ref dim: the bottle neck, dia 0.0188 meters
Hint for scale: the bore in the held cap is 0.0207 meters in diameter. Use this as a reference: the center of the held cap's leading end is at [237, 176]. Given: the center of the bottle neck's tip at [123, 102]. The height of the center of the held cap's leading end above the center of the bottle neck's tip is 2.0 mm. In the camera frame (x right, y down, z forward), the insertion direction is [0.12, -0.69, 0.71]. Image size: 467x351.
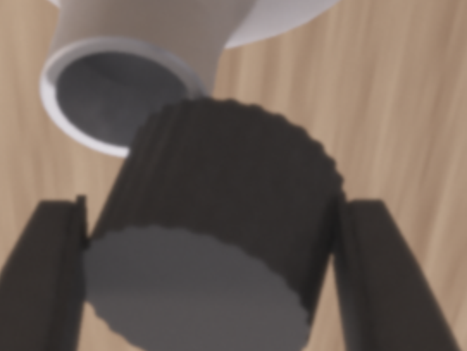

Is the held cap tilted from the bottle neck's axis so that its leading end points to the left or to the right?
Right

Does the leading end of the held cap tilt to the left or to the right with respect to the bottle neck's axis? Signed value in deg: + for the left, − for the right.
-9

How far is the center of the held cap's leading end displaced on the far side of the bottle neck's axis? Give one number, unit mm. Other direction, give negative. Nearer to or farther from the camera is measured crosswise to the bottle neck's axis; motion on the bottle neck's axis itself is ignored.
6.3

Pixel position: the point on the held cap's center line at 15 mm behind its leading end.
[199, 284]

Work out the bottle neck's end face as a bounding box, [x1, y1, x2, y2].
[38, 39, 209, 159]

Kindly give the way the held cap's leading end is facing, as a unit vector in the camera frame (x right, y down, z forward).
[0.28, -0.66, 0.70]

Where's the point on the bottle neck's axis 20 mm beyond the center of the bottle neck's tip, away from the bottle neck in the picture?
[87, 251]

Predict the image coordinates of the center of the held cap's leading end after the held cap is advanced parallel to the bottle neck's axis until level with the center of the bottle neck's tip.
[239, 162]

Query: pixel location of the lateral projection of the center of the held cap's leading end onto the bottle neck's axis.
[120, 115]
